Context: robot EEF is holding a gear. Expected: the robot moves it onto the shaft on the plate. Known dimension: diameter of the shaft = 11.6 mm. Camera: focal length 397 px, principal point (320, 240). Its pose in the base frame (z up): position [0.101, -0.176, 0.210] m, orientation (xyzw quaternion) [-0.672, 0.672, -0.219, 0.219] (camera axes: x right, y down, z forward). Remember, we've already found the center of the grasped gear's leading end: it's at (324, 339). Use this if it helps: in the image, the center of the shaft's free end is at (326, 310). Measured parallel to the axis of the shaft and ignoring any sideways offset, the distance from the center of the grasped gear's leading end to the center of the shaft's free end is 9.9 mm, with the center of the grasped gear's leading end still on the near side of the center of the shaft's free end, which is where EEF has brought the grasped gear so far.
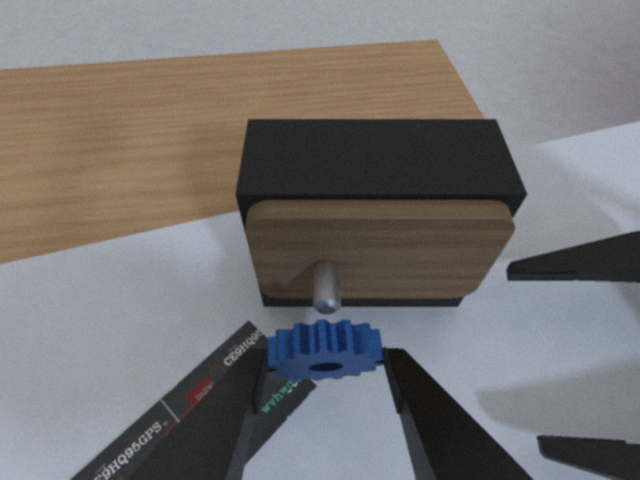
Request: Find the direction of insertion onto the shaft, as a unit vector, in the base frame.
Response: [1.00, 0.00, 0.00]
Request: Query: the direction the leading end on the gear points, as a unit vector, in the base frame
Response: [1.00, 0.06, 0.07]
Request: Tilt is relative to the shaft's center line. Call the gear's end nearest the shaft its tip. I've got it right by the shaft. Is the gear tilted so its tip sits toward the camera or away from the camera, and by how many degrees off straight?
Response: Tip toward the camera, 4°
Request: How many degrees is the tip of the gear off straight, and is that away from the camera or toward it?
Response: 4°, toward the camera
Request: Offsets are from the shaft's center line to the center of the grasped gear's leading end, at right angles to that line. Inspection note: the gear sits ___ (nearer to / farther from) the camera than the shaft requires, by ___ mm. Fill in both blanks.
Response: Farther from, 6 mm
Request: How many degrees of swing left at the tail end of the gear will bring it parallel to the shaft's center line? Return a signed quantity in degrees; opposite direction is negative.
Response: 3
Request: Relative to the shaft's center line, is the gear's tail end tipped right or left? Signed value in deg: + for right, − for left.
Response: 3
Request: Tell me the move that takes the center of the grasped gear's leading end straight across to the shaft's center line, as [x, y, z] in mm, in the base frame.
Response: [0.0, -1.2, 6.1]
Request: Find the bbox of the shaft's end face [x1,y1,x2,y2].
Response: [317, 306, 336, 314]
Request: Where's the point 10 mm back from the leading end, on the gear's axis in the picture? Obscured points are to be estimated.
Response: (325, 363)
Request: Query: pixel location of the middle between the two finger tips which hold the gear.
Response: (326, 353)
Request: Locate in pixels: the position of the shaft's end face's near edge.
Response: (326, 306)
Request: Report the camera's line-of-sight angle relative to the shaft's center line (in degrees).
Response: 64°
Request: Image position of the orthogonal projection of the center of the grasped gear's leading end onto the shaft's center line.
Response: (327, 333)
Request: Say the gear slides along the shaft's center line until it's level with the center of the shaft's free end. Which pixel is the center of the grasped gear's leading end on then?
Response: (324, 317)
